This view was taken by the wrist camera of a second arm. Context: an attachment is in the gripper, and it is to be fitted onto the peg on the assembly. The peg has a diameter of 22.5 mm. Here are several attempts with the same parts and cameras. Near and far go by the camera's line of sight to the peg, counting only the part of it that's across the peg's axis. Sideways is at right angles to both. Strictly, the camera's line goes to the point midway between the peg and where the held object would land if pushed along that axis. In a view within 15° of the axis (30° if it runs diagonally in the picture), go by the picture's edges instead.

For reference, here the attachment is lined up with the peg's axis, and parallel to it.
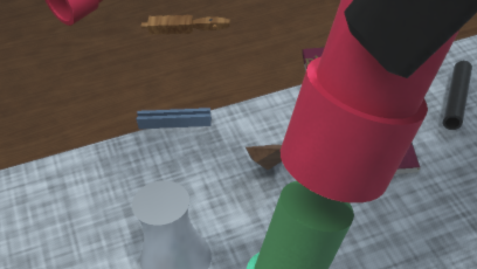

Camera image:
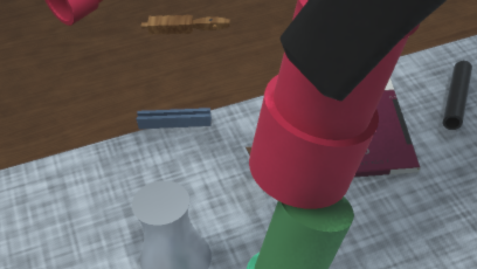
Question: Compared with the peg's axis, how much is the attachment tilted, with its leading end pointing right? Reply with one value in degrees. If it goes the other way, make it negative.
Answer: 1
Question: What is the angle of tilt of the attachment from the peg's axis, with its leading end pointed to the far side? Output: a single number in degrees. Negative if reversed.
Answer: 9
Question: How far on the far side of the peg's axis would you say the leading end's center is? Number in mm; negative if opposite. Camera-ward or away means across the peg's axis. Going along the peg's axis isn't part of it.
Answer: 8
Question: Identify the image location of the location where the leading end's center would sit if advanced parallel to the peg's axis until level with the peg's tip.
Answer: (295,180)

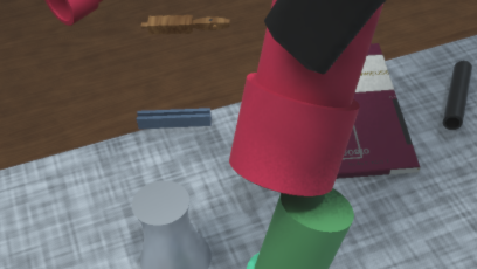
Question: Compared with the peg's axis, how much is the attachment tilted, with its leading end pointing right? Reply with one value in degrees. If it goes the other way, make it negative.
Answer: 4
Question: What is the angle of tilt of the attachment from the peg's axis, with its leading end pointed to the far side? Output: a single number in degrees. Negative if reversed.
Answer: -14
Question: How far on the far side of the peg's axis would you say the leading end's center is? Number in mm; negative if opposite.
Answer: 1
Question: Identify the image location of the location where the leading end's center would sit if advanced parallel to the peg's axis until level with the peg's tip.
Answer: (276,186)

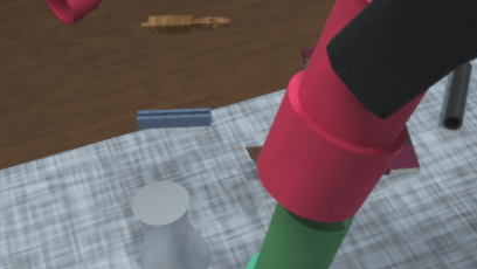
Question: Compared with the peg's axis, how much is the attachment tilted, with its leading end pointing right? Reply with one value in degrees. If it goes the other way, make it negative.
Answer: -6
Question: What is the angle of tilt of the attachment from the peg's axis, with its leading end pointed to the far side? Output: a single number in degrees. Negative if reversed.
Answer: 4
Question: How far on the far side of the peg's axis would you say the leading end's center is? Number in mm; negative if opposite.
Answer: -5
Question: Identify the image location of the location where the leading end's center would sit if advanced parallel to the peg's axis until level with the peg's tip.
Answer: (298,209)

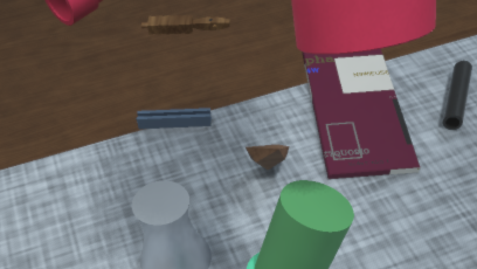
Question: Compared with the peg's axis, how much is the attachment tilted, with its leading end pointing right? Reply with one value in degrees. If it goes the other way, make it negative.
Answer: 26
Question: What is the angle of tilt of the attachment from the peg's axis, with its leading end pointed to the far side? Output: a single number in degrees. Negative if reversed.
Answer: -6
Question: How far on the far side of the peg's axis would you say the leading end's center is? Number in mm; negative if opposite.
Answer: 0
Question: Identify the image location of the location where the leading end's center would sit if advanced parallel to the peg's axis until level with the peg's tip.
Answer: (300,197)

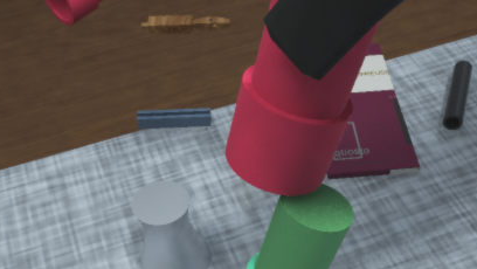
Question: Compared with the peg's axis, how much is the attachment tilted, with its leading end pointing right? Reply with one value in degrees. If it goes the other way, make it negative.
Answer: 0
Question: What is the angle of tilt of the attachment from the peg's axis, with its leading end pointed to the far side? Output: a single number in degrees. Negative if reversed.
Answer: 0
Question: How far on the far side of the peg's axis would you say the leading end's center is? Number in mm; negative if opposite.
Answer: 9
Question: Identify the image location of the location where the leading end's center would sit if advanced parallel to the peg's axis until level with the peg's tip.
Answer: (272,169)

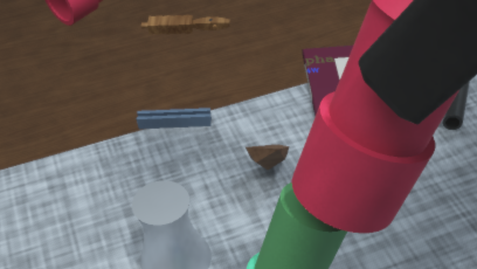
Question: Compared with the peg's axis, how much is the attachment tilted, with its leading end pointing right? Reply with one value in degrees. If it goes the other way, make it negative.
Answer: -1
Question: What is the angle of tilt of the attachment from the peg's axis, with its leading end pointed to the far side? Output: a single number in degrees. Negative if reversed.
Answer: 1
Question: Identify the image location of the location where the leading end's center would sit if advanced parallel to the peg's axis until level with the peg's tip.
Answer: (335,212)

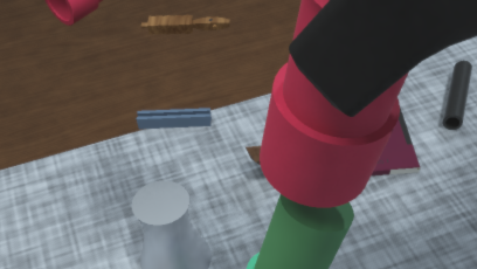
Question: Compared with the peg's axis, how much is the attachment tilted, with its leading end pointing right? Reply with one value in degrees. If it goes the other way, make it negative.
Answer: 2
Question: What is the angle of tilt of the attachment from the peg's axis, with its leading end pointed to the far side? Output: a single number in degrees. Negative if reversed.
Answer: 15
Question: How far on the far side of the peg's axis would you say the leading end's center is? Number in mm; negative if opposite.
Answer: 0
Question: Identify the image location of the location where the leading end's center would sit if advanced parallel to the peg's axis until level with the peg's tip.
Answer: (300,197)
